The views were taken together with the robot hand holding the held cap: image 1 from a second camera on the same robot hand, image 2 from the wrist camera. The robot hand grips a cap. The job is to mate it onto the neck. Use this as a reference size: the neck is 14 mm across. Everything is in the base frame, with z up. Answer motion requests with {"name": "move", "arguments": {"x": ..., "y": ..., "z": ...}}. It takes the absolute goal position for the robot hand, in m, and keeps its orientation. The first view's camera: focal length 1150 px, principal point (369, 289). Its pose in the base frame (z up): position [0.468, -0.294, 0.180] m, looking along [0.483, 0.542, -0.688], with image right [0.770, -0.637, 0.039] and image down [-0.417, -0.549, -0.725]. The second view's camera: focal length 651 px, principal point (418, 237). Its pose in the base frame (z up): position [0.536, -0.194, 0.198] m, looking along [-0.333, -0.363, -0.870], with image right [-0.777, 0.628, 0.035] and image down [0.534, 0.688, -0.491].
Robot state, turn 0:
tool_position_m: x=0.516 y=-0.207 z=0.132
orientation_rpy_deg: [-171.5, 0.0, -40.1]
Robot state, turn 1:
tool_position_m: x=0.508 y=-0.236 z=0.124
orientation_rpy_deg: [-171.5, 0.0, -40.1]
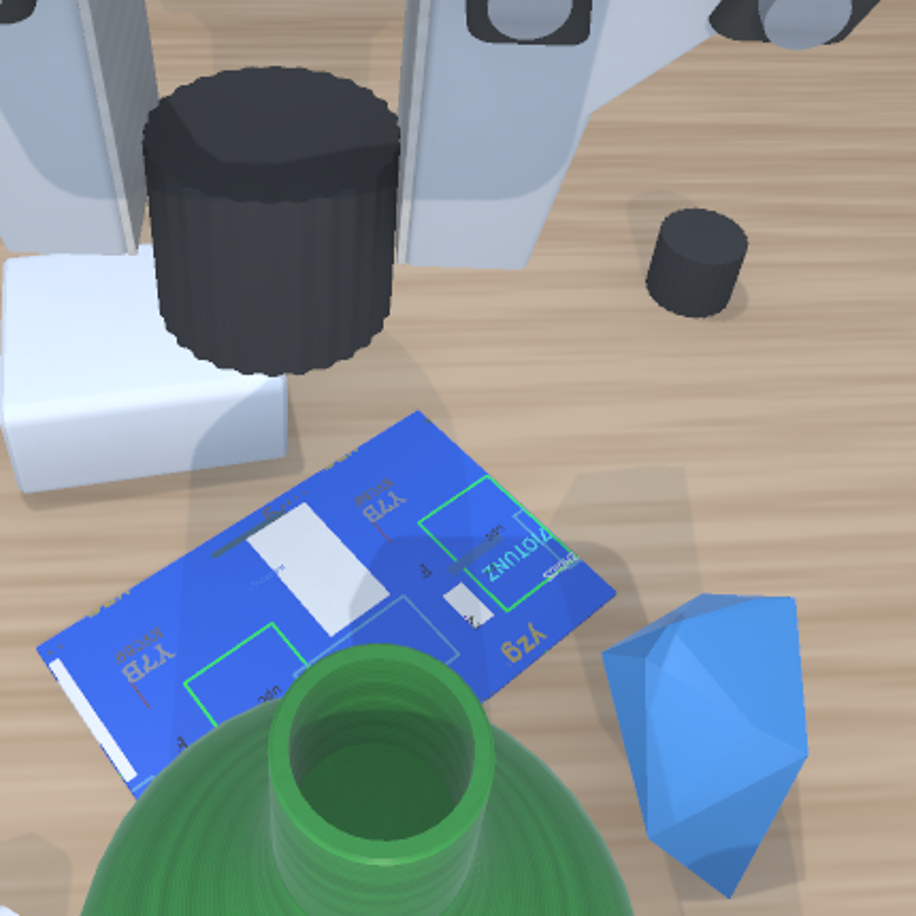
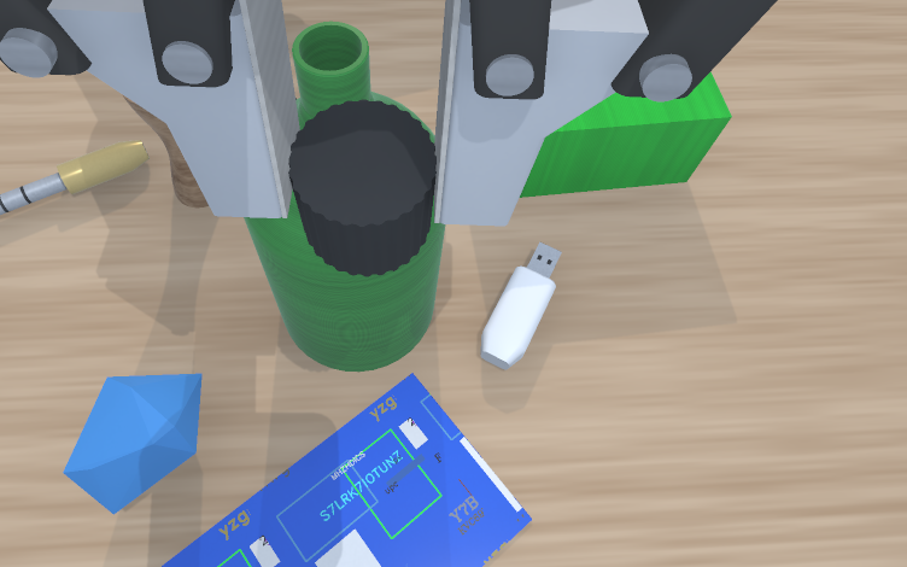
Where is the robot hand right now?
x=0.508 y=-0.236 z=0.124
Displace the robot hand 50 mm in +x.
{"name": "move", "arguments": {"x": 0.558, "y": -0.236, "z": 0.124}}
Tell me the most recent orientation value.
[-171.5, 0.0, -40.1]
